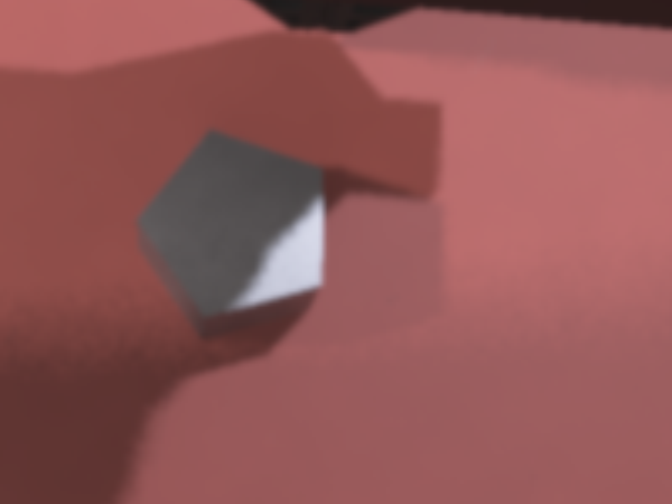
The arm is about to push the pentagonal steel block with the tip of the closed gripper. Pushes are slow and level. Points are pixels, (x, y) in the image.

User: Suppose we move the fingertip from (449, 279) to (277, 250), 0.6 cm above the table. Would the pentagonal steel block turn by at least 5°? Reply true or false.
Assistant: false

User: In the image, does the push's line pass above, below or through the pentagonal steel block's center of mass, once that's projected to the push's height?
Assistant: Through it

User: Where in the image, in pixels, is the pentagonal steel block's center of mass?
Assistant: (236, 238)

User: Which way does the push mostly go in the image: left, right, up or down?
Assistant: left
